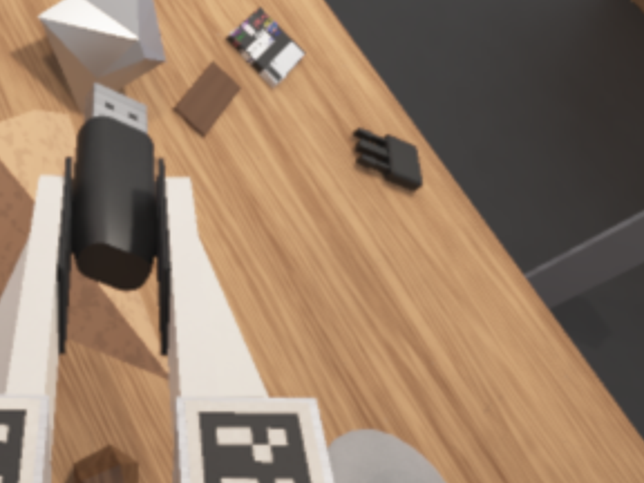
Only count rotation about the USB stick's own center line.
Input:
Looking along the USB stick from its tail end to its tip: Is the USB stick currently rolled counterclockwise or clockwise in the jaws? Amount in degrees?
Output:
Clockwise, 28°
